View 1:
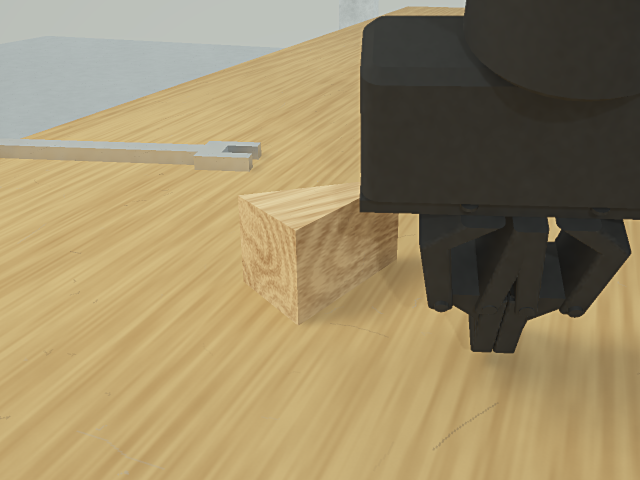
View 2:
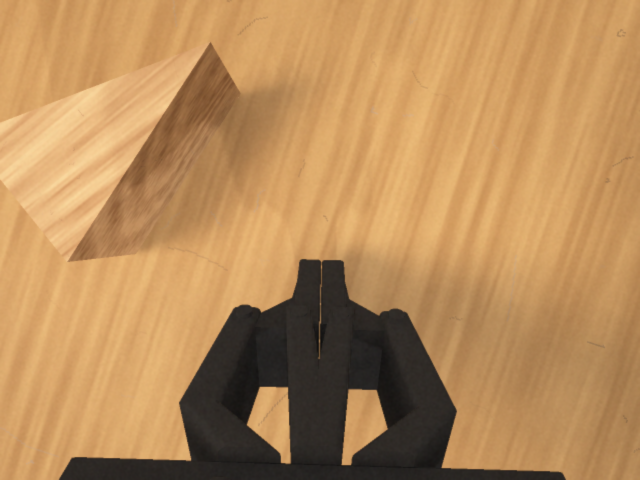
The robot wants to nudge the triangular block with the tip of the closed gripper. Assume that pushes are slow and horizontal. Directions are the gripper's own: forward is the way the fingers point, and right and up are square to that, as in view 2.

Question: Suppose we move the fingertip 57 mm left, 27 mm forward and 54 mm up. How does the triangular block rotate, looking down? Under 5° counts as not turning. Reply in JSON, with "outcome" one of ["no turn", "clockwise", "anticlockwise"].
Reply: {"outcome": "anticlockwise"}
